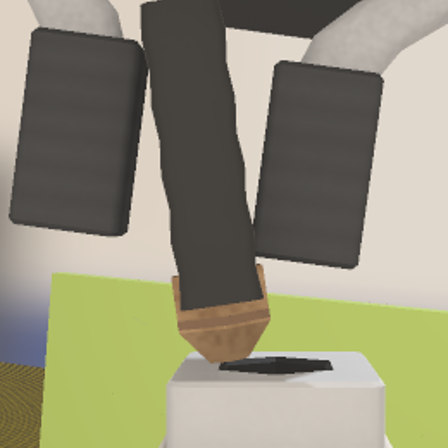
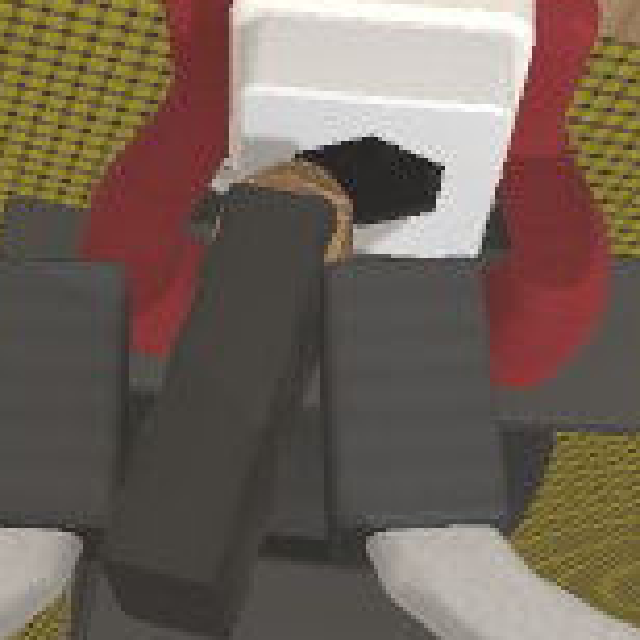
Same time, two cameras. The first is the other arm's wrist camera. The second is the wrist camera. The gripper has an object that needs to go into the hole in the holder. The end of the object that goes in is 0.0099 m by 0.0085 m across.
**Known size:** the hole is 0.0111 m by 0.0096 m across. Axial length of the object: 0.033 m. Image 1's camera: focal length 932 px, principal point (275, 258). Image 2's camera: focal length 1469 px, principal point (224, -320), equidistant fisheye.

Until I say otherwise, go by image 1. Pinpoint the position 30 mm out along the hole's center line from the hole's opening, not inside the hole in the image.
(275, 45)

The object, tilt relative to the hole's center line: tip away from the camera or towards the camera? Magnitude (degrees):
1° towards

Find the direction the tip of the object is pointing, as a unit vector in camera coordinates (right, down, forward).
[0.14, 0.99, 0.02]

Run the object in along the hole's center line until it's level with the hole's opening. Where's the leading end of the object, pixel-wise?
(229, 363)

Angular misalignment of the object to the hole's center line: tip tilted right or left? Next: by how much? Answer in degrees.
8° right

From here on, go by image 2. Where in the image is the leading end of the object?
(304, 175)

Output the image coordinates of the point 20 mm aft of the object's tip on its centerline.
(227, 419)

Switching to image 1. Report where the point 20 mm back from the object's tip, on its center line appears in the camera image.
(199, 151)

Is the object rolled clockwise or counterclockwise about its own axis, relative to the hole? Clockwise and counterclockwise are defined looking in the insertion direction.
Counterclockwise

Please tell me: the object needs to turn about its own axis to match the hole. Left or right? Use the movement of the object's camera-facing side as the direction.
Left

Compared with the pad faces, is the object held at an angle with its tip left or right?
Right

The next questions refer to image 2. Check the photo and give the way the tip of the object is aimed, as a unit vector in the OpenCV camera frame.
[0.27, -0.57, 0.77]

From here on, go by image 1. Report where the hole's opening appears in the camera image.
(275, 365)

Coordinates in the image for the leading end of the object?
(229, 359)

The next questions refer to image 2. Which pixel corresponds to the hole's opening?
(366, 183)

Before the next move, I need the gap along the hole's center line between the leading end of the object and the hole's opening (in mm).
0.4

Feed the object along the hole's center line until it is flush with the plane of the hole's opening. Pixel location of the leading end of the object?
(304, 170)

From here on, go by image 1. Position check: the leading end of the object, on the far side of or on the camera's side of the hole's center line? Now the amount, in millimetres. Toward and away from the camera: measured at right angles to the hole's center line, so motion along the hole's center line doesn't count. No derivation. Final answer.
1.0 mm to the far side

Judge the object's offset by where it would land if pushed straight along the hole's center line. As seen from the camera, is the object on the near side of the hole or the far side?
far

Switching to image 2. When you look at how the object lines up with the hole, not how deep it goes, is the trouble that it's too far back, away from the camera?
No

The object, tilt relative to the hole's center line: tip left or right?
Right

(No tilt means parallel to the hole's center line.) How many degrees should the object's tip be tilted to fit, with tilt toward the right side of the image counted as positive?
-8°

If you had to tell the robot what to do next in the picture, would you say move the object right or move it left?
I'd say move it right.

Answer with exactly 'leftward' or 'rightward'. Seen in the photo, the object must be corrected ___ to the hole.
rightward
